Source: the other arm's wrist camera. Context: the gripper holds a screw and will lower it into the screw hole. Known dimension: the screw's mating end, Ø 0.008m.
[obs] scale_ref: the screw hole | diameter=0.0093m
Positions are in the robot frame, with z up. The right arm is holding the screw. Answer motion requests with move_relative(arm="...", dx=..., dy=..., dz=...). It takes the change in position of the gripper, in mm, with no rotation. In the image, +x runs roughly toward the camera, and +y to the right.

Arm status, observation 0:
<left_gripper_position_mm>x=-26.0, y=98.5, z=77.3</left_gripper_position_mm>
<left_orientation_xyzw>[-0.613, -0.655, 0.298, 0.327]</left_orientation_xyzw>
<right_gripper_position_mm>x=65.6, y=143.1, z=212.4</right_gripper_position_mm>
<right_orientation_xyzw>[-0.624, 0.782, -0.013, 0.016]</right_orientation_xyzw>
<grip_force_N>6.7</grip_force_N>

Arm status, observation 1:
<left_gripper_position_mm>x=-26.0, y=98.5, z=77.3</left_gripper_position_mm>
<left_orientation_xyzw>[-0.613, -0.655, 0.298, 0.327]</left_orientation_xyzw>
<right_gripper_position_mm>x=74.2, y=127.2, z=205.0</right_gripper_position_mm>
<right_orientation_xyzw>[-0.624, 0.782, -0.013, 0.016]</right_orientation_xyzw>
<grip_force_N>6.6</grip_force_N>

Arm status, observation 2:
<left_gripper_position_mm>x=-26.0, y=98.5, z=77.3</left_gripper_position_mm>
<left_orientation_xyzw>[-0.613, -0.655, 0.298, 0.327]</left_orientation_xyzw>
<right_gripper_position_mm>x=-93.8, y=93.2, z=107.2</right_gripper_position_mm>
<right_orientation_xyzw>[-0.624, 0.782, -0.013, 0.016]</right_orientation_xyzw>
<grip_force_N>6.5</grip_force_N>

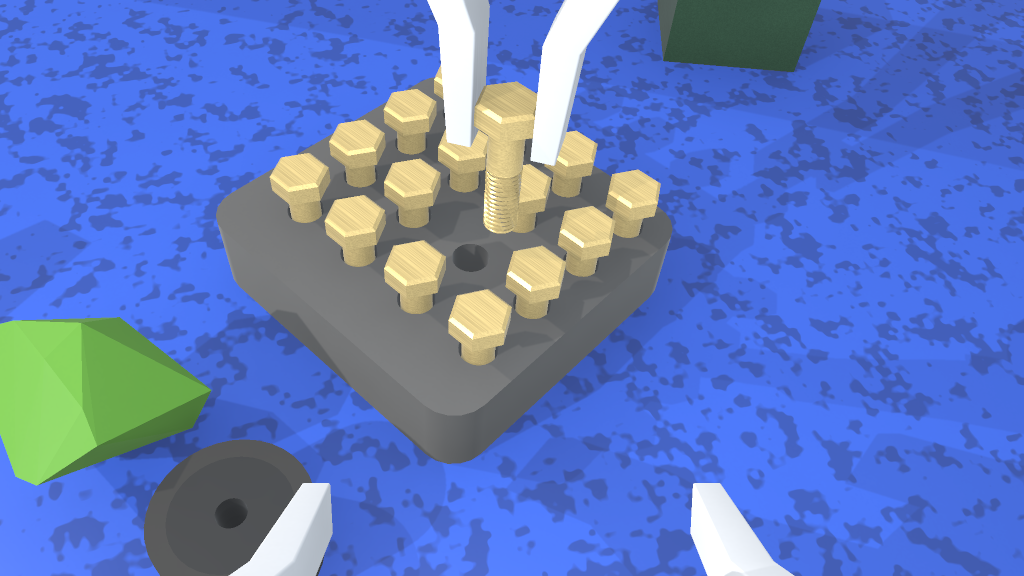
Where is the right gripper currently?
x=-93.8, y=93.2, z=107.2
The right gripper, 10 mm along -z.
move_relative(arm="right", dx=0.0, dy=0.0, dz=-10.0)
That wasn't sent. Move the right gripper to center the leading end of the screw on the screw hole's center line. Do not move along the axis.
move_relative(arm="right", dx=-6.2, dy=-6.6, dz=0.0)
